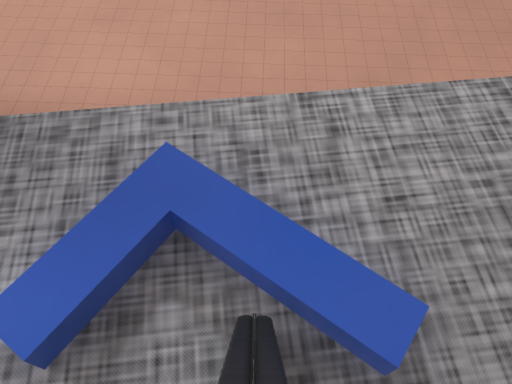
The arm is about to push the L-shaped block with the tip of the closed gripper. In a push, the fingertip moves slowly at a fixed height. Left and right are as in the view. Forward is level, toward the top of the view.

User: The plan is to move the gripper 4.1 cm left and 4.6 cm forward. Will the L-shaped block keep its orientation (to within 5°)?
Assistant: Yes.

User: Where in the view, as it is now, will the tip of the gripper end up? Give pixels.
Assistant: (153, 210)

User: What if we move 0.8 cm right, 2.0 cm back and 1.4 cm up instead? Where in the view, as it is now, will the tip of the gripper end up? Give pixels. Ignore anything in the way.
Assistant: (283, 380)
